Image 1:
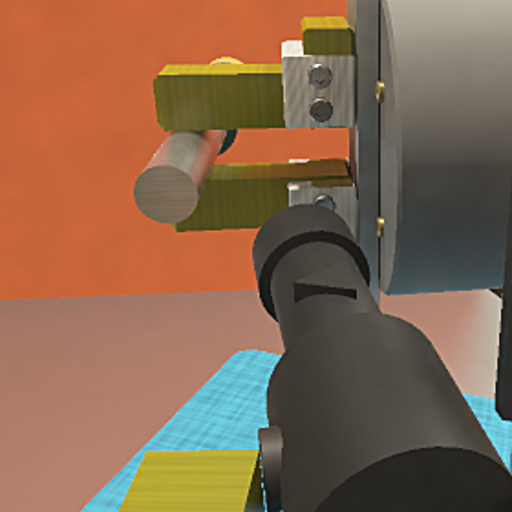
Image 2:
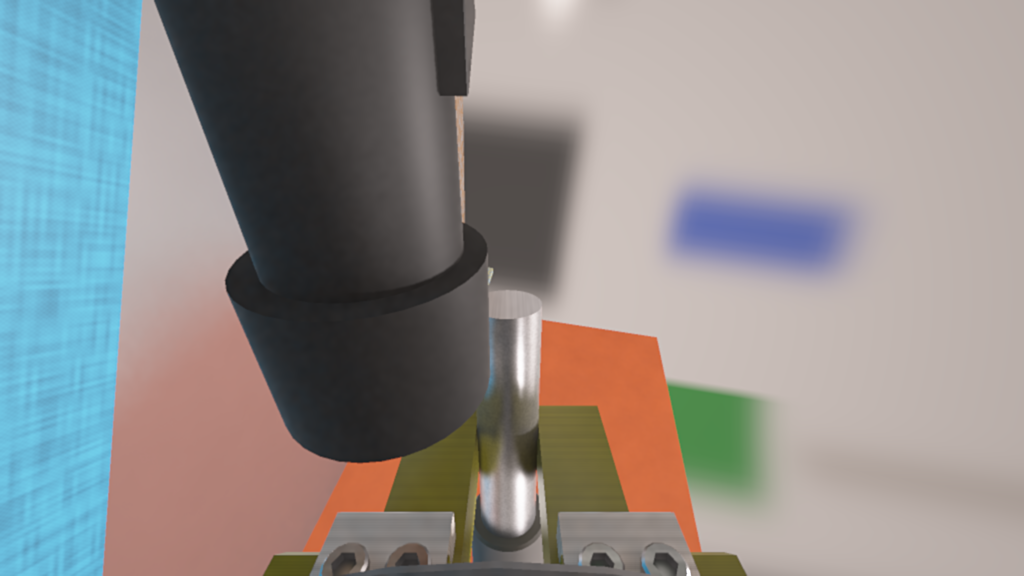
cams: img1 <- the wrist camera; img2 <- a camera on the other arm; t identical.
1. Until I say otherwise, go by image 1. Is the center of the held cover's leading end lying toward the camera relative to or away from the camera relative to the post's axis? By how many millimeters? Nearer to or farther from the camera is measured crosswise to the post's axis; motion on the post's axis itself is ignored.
Away, 4 mm
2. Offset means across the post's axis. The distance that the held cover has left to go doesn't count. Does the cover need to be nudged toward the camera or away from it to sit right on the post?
Toward it
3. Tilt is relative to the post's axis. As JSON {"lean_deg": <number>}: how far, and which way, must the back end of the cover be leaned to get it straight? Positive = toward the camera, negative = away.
{"lean_deg": -3.5}
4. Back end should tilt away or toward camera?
away
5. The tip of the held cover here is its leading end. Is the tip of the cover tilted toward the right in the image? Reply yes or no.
no
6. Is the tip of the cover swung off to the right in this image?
No.
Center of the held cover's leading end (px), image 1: [303, 251]
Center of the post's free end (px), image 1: [166, 194]
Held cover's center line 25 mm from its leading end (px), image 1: [324, 305]
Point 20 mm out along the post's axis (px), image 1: [144, 233]
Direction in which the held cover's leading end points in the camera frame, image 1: [-0.28, -0.35, 0.89]
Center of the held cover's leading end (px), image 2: [393, 376]
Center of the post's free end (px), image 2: [507, 303]
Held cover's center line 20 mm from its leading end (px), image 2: [358, 203]
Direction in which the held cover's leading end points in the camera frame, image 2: [-0.01, 0.86, 0.51]
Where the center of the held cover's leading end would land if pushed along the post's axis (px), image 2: [396, 402]
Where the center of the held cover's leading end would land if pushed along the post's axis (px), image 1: [304, 244]
